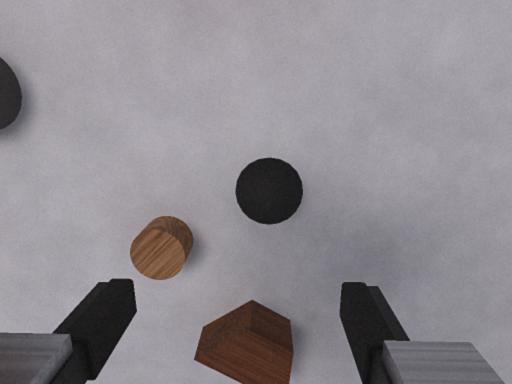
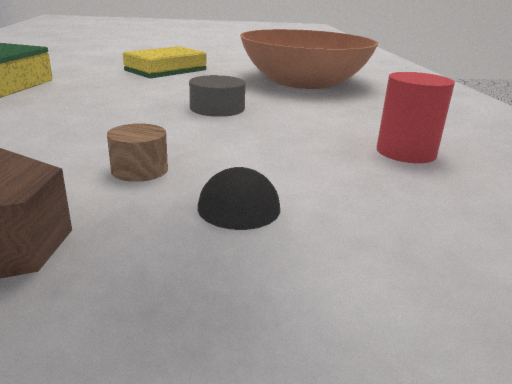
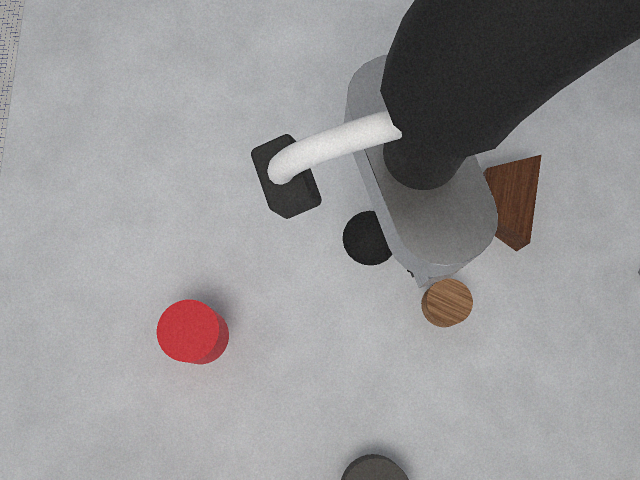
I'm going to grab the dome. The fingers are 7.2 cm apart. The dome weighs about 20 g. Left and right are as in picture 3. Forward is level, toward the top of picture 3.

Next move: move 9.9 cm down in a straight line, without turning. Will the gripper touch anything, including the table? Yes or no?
No
